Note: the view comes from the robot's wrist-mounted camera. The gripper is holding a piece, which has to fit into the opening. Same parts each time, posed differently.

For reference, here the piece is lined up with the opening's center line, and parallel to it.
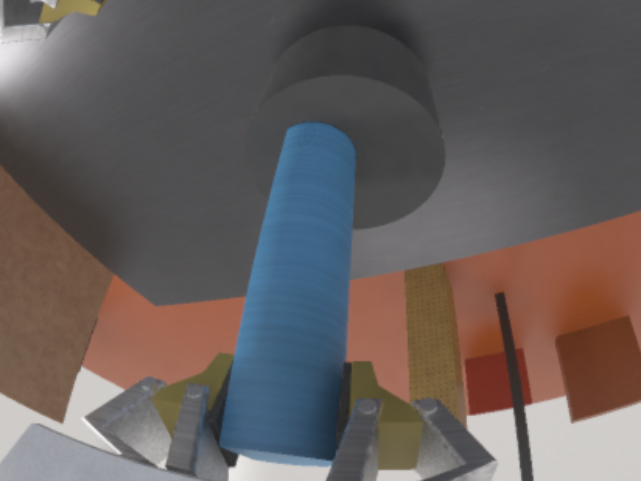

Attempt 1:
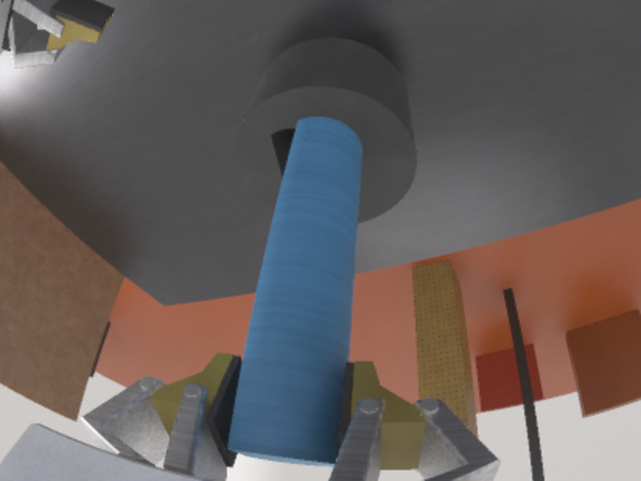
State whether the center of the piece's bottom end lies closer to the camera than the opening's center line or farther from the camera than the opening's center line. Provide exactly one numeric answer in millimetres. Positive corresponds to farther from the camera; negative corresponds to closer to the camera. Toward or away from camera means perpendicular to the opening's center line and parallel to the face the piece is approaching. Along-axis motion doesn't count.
-19.8

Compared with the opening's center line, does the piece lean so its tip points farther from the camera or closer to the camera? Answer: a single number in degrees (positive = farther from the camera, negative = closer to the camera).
-2.0

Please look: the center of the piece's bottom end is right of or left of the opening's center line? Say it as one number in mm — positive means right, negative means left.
11.0
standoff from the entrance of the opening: 13.4 mm

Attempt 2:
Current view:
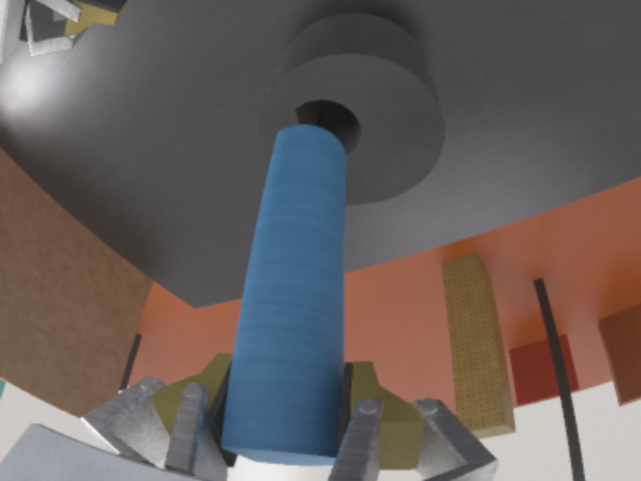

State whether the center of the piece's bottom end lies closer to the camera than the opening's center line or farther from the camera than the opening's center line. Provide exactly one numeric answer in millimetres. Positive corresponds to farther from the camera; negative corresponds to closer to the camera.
2.0

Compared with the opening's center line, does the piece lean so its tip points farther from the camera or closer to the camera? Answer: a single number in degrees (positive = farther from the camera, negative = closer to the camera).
1.1

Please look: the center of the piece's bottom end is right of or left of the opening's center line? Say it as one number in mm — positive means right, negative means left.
-6.6
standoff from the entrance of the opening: 20.9 mm

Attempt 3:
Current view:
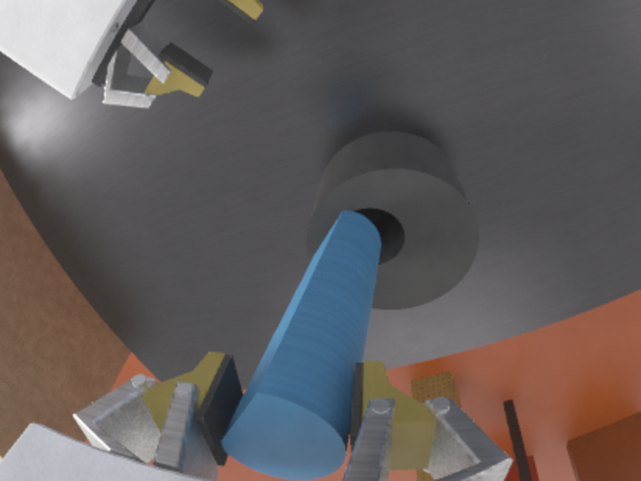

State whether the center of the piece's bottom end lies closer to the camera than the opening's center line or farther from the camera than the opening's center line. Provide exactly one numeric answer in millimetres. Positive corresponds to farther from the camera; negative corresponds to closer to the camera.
1.2

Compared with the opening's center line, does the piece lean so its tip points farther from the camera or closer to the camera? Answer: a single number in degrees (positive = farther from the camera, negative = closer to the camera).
11.2

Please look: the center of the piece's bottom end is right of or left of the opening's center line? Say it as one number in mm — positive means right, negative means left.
-13.5
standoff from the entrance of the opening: 5.3 mm
